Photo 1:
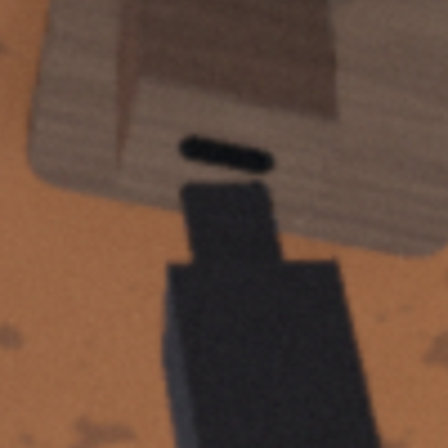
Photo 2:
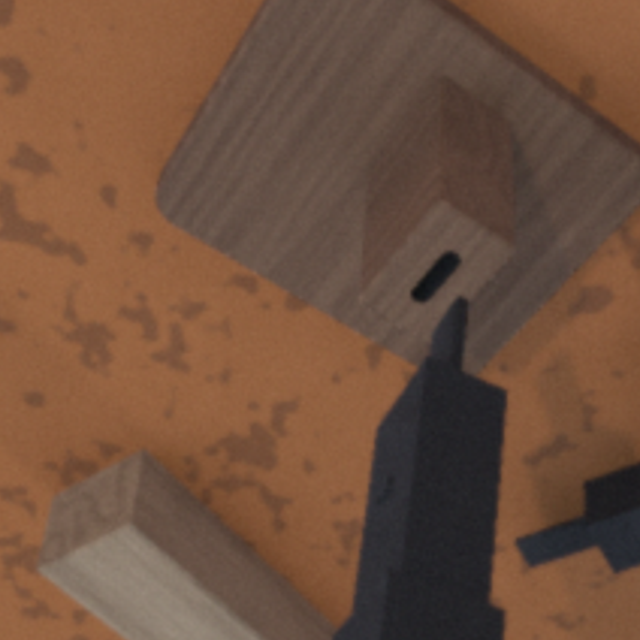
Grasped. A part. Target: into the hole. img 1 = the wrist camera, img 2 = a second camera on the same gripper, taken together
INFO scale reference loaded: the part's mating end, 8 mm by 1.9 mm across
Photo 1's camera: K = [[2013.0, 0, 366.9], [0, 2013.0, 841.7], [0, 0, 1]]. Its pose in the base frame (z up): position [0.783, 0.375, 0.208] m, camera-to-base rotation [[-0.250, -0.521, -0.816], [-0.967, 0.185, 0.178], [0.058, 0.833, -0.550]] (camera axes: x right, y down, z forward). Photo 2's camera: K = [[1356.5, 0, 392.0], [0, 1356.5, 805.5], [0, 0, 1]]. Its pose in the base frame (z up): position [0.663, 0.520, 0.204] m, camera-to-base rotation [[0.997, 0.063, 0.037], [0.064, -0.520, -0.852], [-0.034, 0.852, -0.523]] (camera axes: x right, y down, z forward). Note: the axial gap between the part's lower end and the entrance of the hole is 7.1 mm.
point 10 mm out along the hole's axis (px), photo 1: x=229, y=229
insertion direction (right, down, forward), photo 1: [-0.06, -0.83, 0.55]
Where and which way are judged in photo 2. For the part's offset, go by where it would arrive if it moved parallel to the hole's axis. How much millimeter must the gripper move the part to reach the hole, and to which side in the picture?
2.0 mm to the left
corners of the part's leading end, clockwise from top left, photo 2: x=458, y=293, x=472, y=299, x=443, y=340, x=429, y=335
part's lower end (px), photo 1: x=224, y=189
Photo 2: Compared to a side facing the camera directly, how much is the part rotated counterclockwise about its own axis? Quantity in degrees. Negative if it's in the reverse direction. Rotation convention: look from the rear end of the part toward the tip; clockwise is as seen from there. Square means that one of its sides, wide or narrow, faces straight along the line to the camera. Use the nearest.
-22
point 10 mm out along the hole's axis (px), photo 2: x=434, y=330
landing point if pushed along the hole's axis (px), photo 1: x=222, y=136
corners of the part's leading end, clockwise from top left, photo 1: x=179, y=180, x=269, y=179, x=267, y=197, x=178, y=198
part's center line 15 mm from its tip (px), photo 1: x=248, y=310
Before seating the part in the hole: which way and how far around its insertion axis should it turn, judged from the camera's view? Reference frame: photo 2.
clockwise 10°
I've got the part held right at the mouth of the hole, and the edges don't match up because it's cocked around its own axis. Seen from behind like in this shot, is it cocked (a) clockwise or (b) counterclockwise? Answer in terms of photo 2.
b
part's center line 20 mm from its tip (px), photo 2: x=436, y=442
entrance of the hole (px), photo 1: x=226, y=155
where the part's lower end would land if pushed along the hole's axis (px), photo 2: x=451, y=280
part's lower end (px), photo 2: x=450, y=317
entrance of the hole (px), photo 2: x=435, y=277
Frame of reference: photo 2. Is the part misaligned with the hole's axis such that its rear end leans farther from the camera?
yes
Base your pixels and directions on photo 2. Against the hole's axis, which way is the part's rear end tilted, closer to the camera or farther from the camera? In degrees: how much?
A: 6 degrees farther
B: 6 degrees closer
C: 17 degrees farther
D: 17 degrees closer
A
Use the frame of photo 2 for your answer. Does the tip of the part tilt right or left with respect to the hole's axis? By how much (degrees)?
4 degrees right
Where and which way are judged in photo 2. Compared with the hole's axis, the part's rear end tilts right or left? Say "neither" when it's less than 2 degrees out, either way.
left
